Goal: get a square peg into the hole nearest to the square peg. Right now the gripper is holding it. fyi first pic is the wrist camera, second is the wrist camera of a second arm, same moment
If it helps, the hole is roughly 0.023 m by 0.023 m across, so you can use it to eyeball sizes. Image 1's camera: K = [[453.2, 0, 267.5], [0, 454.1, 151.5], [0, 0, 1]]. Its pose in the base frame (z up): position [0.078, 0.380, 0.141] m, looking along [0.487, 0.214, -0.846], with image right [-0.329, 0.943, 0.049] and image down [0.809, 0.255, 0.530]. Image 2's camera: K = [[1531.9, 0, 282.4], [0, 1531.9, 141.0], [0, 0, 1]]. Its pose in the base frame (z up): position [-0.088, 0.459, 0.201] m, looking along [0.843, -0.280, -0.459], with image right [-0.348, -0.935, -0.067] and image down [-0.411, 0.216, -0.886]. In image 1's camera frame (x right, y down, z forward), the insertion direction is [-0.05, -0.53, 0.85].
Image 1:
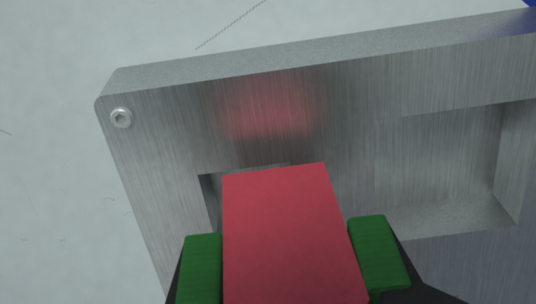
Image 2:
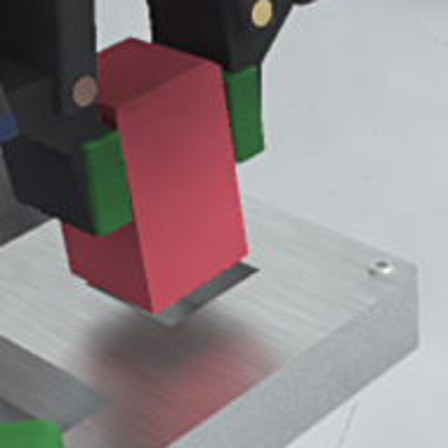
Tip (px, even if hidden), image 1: (277, 203)
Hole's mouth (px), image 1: (251, 205)
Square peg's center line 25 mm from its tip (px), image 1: (290, 289)
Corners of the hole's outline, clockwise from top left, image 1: (197, 174), (291, 161), (300, 232), (215, 244)
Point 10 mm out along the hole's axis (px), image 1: (252, 231)
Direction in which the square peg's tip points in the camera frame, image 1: [-0.09, -0.56, 0.83]
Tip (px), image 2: (160, 269)
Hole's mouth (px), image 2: (172, 276)
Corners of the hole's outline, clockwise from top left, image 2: (84, 283), (174, 232), (260, 269), (170, 326)
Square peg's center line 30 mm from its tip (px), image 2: (132, 119)
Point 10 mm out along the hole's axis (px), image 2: (167, 230)
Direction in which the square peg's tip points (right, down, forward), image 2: [0.12, 0.88, 0.46]
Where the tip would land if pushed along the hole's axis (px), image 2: (164, 301)
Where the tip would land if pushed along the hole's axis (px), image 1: (275, 186)

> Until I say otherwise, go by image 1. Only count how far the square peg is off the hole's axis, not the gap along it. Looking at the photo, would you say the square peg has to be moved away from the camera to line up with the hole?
Yes

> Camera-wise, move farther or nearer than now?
Farther

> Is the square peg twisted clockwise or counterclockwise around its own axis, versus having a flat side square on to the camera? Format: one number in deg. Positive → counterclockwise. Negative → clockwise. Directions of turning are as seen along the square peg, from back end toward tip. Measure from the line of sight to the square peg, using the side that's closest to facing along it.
-2

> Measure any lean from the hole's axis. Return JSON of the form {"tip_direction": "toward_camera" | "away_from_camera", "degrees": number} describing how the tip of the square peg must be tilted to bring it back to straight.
{"tip_direction": "away_from_camera", "degrees": 2}

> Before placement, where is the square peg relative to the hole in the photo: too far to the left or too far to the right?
It's too far to the right.

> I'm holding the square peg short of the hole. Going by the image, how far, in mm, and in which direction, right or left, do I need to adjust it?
6 mm, left

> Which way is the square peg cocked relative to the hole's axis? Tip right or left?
Left

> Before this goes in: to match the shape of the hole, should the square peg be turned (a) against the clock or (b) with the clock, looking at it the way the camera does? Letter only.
a

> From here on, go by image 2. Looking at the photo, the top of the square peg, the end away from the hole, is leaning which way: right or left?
left

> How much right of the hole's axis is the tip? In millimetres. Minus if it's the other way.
-2

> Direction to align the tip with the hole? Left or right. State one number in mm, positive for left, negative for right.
-2
